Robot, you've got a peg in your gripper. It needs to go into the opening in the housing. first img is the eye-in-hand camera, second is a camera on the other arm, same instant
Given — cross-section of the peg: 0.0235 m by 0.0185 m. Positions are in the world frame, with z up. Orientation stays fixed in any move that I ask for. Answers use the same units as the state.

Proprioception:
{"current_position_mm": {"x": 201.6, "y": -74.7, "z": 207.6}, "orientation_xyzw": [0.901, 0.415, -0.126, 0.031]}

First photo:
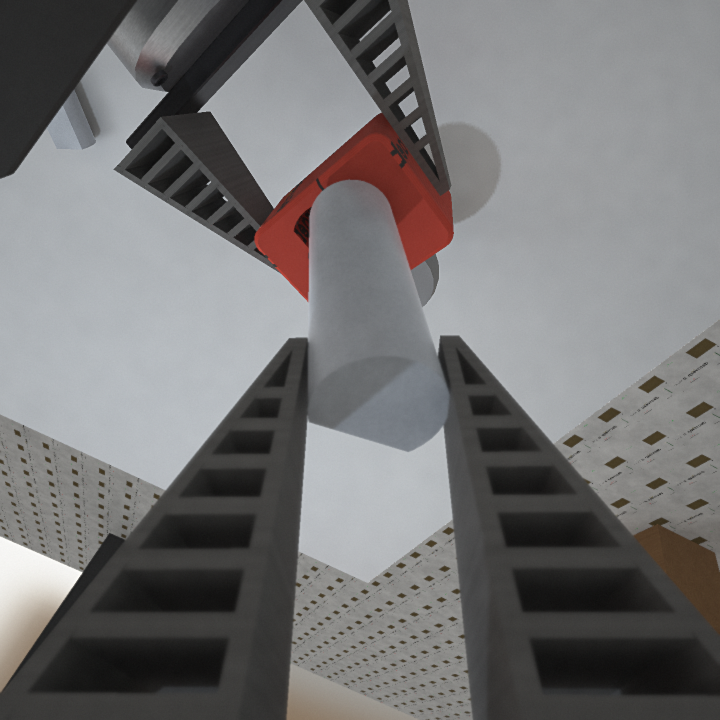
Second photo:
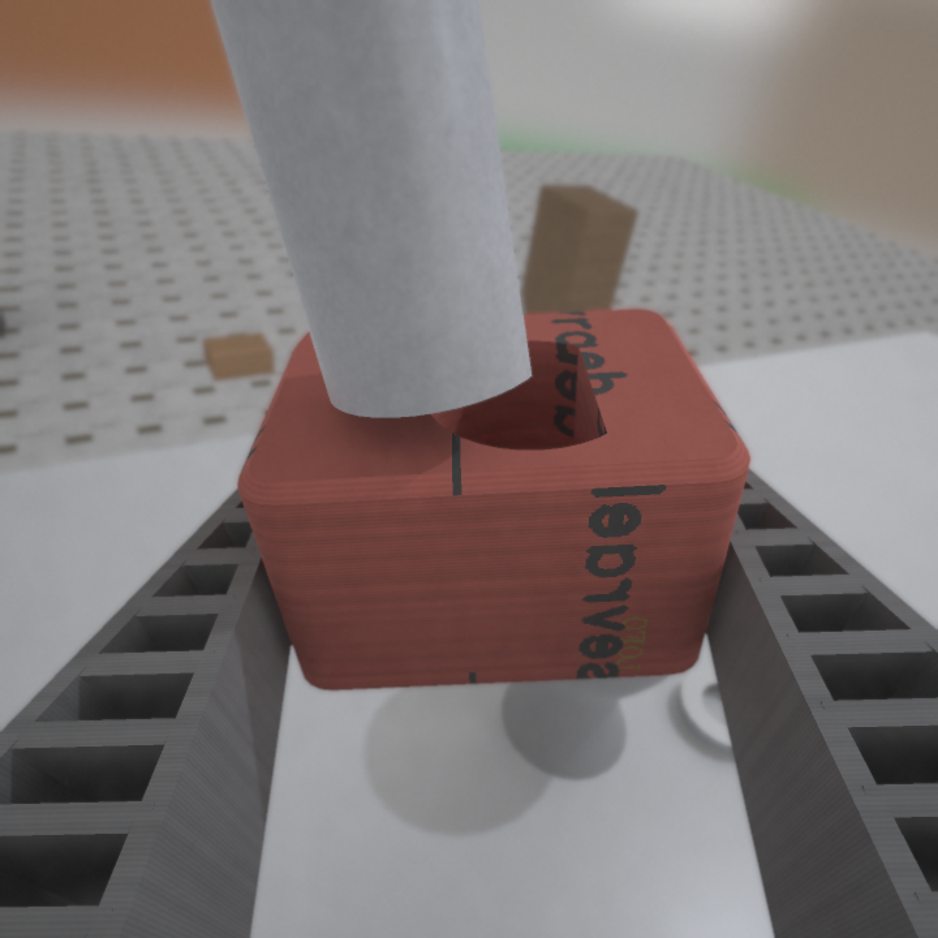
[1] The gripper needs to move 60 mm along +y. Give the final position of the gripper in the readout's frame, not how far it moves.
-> {"x": 201.6, "y": -14.7, "z": 207.6}
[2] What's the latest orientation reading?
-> [0.901, 0.415, -0.126, 0.031]
